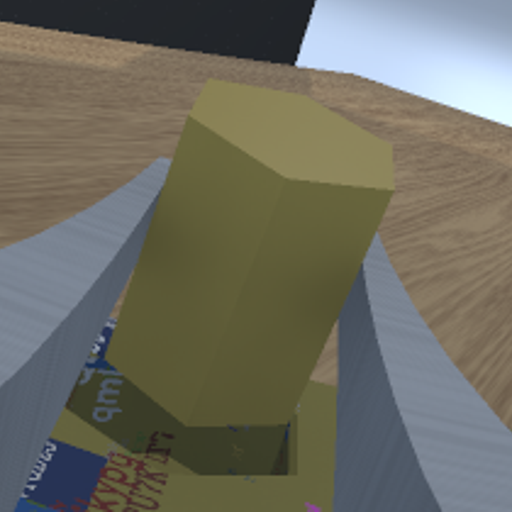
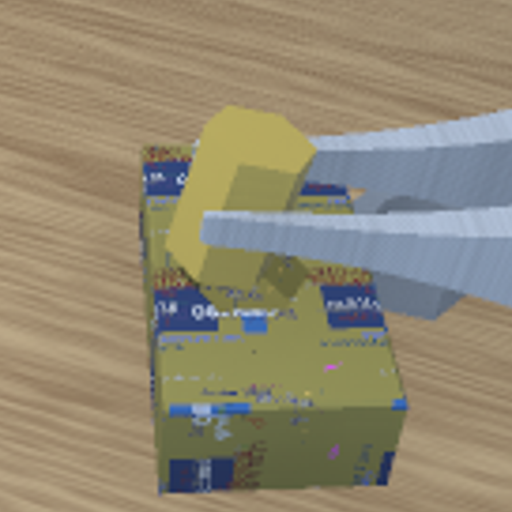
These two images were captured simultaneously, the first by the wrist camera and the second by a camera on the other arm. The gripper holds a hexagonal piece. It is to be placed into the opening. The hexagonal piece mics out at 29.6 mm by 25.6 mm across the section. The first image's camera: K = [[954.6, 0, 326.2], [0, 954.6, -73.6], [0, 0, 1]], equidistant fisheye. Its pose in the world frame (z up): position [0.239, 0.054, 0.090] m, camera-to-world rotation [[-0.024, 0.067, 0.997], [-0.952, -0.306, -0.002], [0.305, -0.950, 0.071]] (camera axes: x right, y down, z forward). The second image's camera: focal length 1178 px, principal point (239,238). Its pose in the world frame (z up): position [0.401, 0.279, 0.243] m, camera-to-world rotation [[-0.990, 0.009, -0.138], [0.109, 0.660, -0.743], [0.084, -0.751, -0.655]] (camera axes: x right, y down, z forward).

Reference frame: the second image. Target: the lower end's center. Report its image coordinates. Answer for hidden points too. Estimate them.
(218,254)
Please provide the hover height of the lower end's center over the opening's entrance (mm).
4.4 mm
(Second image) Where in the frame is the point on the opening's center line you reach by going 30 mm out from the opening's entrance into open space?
(257,180)
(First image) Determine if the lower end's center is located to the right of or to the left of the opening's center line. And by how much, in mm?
right, 0.9 mm
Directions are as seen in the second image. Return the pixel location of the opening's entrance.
(246,269)
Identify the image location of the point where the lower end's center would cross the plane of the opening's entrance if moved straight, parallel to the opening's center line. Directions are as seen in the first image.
(195,389)
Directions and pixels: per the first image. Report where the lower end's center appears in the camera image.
(204,363)
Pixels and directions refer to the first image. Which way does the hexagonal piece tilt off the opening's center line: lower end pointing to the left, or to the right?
left
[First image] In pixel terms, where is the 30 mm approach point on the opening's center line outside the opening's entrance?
(248,205)
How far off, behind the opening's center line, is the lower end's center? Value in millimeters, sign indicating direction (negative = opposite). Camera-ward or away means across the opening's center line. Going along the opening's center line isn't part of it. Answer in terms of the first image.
7.7
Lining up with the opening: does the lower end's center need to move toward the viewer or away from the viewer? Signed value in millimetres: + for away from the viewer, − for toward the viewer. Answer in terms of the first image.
-7.7
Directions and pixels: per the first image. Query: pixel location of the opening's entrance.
(182,410)
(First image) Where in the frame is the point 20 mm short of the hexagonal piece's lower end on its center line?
(250,247)
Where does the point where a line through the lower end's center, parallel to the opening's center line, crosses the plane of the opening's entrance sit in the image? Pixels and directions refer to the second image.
(217,266)
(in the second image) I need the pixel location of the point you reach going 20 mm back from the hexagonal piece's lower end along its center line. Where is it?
(240,194)
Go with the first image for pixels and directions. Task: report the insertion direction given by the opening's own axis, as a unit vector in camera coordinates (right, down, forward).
[-0.30, 0.95, -0.07]
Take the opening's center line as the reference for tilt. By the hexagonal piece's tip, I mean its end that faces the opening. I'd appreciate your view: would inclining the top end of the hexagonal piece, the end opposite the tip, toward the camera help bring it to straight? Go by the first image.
No
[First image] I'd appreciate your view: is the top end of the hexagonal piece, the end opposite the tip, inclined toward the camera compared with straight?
Yes
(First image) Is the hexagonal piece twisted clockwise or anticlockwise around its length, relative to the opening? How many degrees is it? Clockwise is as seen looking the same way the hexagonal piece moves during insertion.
0.0 degrees
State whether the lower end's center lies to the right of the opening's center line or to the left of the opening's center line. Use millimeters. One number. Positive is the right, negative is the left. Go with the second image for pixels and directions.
-7.7
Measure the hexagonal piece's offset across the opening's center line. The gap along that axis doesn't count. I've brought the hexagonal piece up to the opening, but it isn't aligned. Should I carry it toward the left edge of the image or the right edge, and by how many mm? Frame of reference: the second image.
The right edge, 7.7 mm
